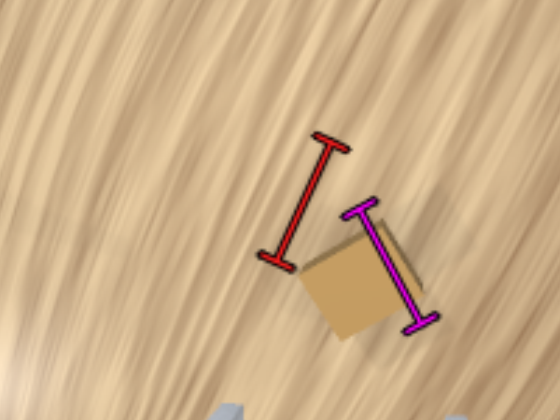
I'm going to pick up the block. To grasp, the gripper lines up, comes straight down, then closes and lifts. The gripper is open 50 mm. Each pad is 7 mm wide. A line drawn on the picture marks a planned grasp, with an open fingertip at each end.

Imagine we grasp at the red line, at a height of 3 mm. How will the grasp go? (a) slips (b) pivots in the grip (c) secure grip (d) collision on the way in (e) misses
e
